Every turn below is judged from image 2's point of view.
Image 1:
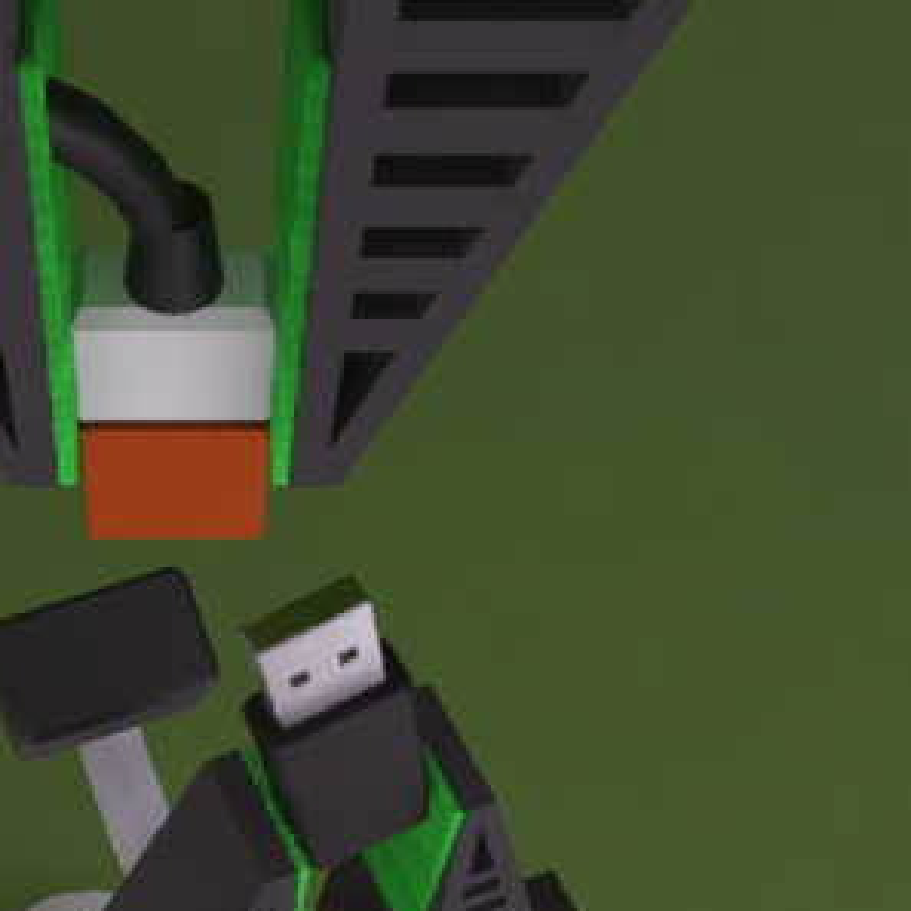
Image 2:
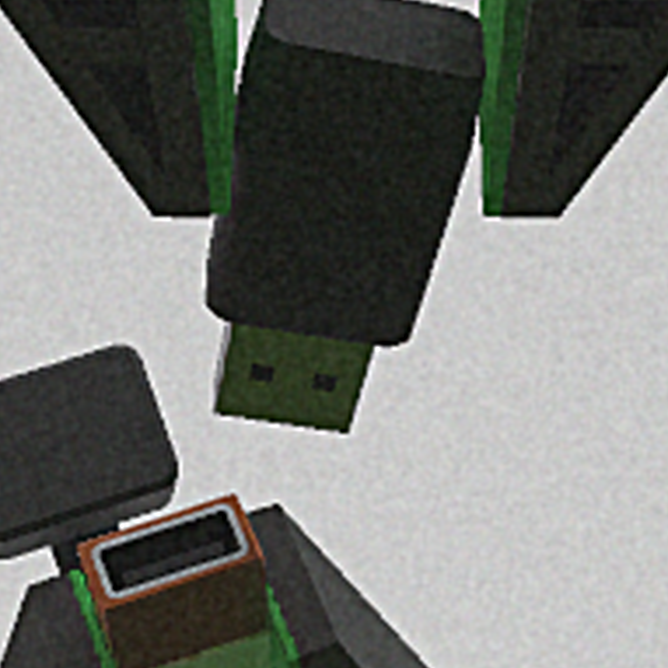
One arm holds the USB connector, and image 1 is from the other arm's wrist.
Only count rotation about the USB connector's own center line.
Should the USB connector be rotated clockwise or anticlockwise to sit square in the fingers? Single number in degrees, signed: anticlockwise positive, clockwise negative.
-1.0
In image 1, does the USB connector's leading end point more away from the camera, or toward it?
Toward
